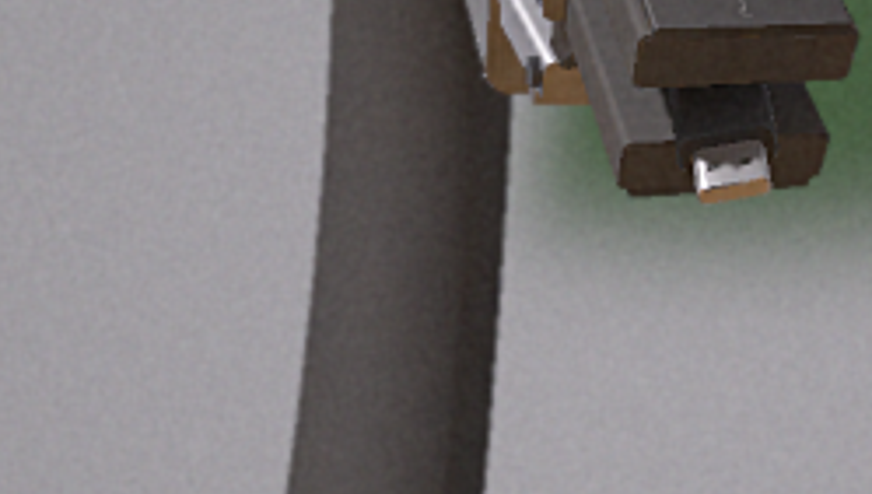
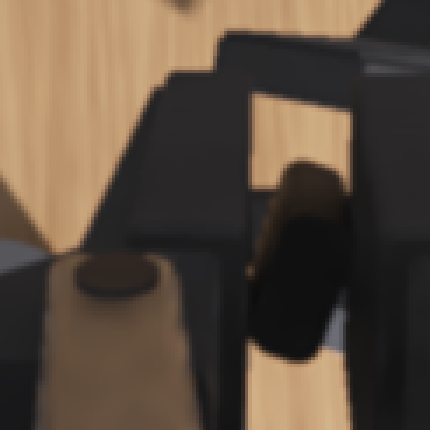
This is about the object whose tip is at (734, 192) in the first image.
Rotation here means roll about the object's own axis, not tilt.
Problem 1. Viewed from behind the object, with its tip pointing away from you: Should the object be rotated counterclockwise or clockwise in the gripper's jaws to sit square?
Counterclockwise

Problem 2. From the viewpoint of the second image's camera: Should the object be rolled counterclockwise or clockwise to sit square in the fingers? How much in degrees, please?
Counterclockwise, 18 degrees

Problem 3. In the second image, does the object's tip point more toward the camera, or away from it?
Away

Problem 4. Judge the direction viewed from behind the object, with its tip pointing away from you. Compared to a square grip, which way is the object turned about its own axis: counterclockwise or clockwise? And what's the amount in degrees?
Clockwise, 18 degrees
